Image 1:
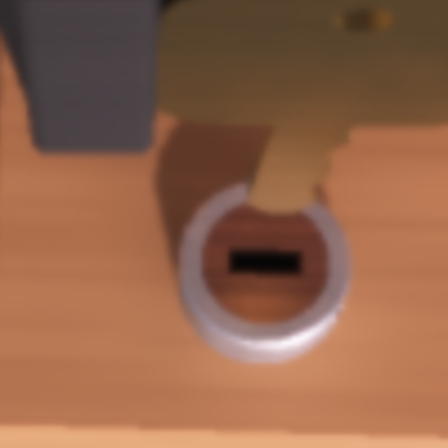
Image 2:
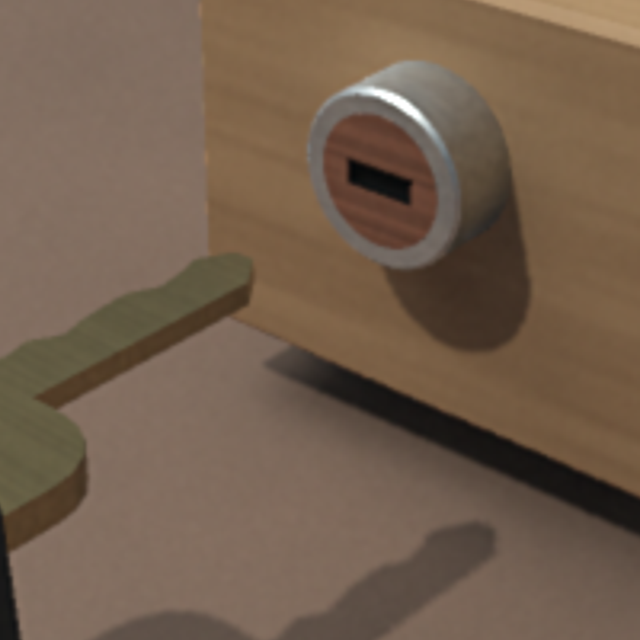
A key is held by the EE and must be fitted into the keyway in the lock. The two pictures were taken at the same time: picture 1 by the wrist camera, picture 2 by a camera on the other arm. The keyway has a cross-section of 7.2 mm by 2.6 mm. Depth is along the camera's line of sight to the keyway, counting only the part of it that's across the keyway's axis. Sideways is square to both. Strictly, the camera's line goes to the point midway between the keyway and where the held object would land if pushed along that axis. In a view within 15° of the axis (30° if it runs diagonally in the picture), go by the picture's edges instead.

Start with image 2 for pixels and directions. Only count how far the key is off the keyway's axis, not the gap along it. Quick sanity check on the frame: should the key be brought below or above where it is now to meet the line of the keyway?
Above
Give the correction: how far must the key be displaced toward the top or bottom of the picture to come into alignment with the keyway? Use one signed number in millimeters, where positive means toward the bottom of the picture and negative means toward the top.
-0.7 mm
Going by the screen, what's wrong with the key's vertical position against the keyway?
It's low
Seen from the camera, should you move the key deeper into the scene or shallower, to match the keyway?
Shallower
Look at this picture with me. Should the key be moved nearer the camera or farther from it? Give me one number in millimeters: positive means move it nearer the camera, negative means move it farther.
+0.9 mm
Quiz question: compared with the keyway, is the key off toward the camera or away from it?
Away from it
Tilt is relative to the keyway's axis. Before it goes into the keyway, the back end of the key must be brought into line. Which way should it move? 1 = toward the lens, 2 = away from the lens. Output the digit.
1
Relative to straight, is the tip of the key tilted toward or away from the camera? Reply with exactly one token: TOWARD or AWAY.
TOWARD
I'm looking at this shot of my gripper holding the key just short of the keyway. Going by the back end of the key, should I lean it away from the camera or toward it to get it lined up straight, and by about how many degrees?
Toward the camera, 3°
